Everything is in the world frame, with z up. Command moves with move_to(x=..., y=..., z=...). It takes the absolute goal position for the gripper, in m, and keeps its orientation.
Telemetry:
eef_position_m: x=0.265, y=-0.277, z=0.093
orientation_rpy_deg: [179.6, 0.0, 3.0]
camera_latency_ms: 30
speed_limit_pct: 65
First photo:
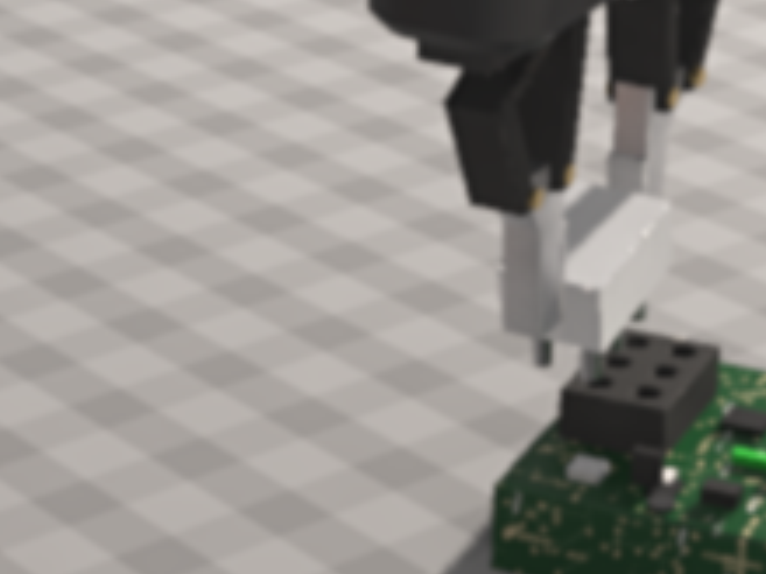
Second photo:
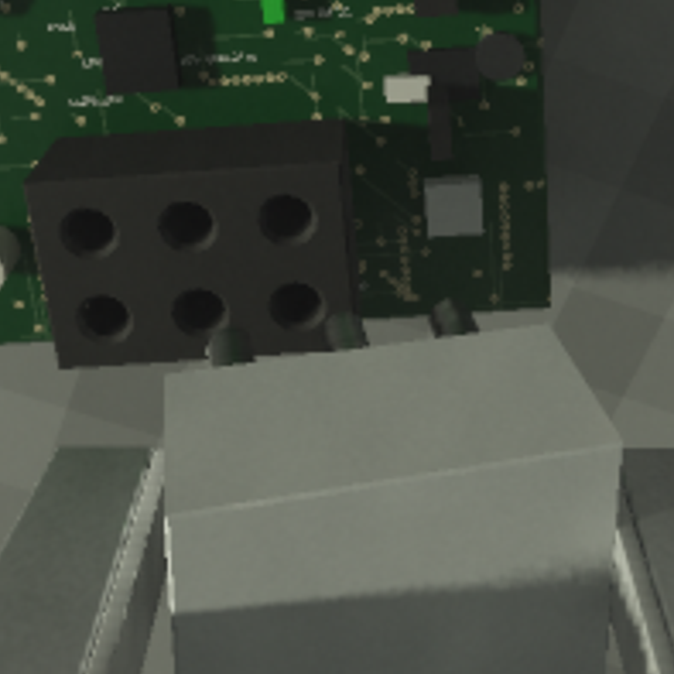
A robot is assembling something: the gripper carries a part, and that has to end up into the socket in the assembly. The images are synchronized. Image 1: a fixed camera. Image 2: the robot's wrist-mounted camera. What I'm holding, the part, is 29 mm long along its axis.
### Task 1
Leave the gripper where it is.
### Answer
move_to(x=0.265, y=-0.277, z=0.093)
